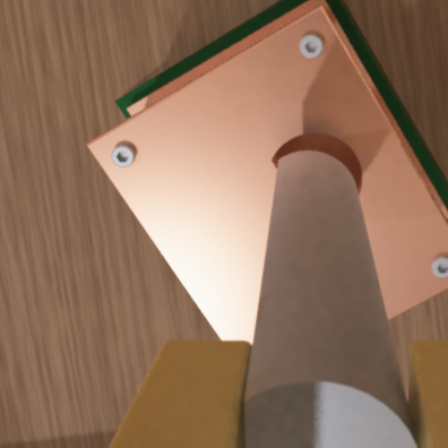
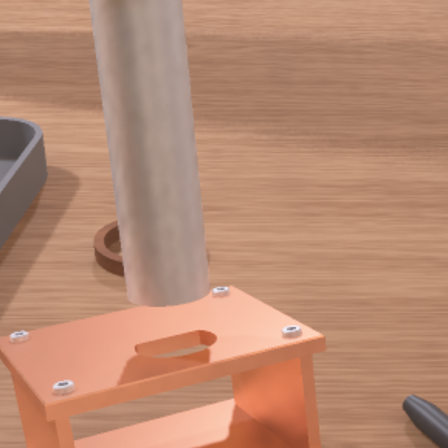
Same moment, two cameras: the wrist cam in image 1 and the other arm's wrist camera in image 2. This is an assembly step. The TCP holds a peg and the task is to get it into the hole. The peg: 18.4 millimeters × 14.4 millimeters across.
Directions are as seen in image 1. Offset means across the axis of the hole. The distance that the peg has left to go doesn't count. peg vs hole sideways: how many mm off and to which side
1 mm, left
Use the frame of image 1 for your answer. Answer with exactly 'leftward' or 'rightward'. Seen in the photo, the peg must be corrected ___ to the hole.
rightward
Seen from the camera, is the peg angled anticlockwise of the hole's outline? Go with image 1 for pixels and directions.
No
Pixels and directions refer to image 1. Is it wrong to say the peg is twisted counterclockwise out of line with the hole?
Yes
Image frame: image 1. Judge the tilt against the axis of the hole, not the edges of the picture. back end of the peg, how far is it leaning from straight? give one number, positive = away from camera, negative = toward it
-2°
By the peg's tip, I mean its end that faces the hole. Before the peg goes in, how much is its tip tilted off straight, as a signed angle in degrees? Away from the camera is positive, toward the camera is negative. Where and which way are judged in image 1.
+2°
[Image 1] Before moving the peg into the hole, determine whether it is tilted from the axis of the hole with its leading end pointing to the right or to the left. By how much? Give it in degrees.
1° left
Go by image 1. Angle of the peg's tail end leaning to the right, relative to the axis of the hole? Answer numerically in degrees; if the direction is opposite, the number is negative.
+1
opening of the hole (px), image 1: (315, 178)
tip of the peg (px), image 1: (308, 199)
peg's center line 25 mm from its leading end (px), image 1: (308, 252)
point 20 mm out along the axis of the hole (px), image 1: (314, 216)
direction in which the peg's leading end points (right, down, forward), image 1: [-0.04, -0.19, 0.98]
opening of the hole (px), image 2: (175, 342)
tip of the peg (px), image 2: (169, 293)
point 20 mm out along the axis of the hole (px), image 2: (162, 256)
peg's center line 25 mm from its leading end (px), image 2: (156, 181)
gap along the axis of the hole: 11 mm
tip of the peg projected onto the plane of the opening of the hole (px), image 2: (176, 341)
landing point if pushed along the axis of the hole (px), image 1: (308, 179)
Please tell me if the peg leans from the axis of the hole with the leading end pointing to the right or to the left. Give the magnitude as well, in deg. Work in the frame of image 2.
2° left
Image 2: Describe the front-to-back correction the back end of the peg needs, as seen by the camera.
Leaning away from the camera
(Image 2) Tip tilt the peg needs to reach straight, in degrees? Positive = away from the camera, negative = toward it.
-2°
